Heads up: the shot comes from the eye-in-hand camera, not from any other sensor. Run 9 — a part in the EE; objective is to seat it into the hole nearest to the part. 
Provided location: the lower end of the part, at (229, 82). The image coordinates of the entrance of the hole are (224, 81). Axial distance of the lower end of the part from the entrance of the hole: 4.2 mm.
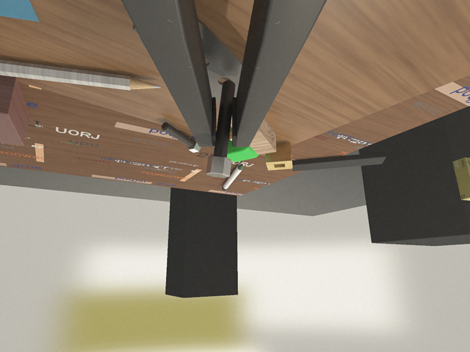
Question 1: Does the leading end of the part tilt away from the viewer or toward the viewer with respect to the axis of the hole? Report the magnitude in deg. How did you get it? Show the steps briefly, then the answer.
If it were straight, the part would be seen about 56° from end-on
It's seen about 63° from end-on
Its rear end leans 63 - 56 = 7° away from the viewer, so its leading end points toward the viewer
Answer: 7 degrees toward
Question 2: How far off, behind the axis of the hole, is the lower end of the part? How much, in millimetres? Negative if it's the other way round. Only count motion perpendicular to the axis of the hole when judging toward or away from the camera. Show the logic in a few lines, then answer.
Leading end at (229, 82), hole at (224, 81)
Gap along the axis ≈ 4.2 mm
Pushed straight in, it lands at (229, 75)
Its miss has a component of 5.7 px toward the viewer
Scale that way ≈ 1.05 px/mm
Offset = 5.7 / 1.05 = 5.4 mm
Answer: -5.4
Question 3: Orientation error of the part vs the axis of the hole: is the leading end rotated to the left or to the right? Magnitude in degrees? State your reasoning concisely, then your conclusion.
Leading end at (229, 82)
50 mm back along its center line: (218, 170)
If it were straight, that would be at (229, 168)
The difference has a component of 11.5 px to the left
At about 1.95 px/mm, that's 11.5 / 1.95 = 5.9 mm
Its rear end leans asin(5.9 / 50) = 7° that way, so its leading end points to the right
Answer: 7 degrees right
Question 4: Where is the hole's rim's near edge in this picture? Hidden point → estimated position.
(224, 77)
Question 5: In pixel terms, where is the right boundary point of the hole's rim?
(231, 81)
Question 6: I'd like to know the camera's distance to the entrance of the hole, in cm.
18.4 cm
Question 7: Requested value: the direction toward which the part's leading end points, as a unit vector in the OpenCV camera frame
[0.11, -0.98, 0.17]
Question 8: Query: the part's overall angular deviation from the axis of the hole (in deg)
10
